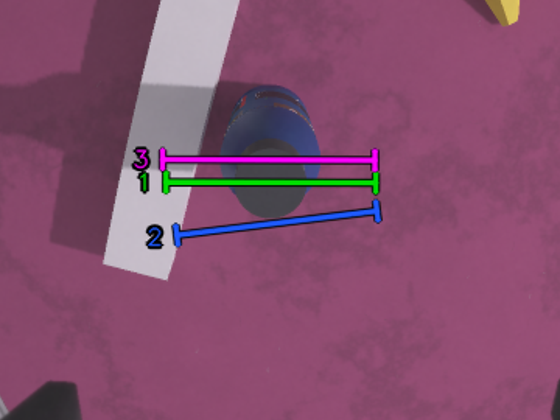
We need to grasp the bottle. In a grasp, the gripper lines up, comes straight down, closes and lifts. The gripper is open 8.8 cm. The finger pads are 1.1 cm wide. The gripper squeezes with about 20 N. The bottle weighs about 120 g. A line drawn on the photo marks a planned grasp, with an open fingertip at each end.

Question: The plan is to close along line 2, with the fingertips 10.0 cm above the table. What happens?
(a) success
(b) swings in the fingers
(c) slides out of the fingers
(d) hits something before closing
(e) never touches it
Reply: e
